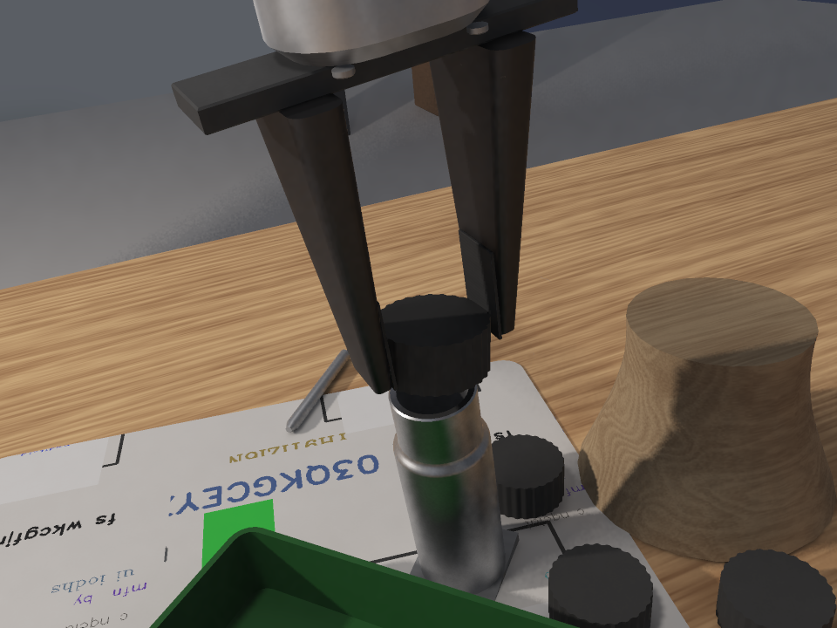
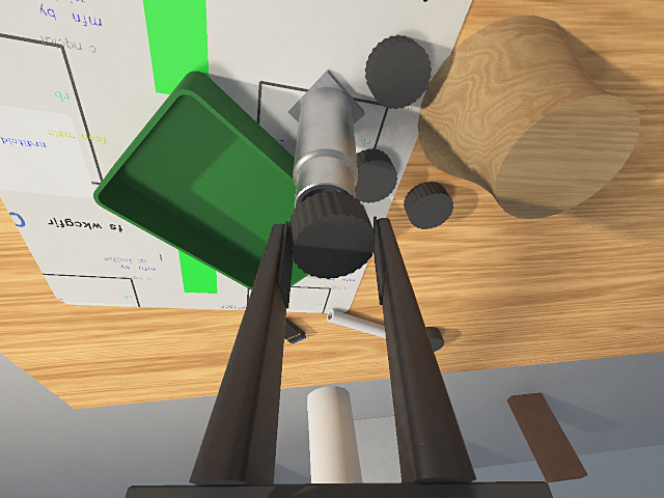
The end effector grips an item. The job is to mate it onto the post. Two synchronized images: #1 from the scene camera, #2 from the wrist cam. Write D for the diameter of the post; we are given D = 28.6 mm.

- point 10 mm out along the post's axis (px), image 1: [428, 364]
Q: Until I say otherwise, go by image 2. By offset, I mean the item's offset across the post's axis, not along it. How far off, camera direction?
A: 1 mm too far from the camera.
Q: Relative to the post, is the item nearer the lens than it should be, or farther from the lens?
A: Farther
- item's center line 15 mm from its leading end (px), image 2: [334, 246]
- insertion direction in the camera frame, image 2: [0.00, -0.76, 0.65]
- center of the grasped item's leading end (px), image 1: [433, 365]
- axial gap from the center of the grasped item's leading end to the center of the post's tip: 10 mm
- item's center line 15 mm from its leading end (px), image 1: [432, 323]
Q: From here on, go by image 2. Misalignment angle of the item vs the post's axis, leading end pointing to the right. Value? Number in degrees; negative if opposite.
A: -9
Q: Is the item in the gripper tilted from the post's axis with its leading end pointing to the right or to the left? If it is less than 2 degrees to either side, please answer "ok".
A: left
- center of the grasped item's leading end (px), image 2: [328, 224]
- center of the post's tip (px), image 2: [325, 208]
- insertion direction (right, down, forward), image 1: [0.14, 0.80, 0.59]
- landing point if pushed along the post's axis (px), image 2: [328, 210]
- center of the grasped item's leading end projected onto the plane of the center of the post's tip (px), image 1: [437, 388]
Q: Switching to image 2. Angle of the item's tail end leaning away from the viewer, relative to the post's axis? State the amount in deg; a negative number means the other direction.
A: -7
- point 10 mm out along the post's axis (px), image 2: [325, 223]
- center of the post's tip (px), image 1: [432, 388]
